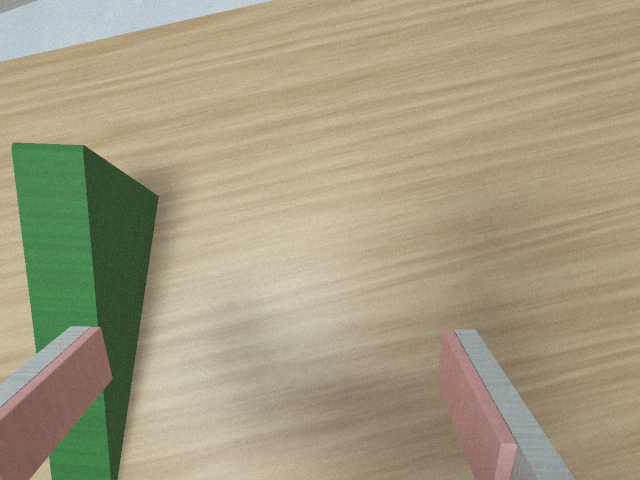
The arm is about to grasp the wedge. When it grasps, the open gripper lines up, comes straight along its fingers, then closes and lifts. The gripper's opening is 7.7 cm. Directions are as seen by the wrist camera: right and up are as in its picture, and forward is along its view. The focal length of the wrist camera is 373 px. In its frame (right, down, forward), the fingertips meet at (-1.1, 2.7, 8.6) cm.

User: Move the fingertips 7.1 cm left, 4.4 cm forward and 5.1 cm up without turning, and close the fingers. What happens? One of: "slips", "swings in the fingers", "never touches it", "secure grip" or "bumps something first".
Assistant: secure grip
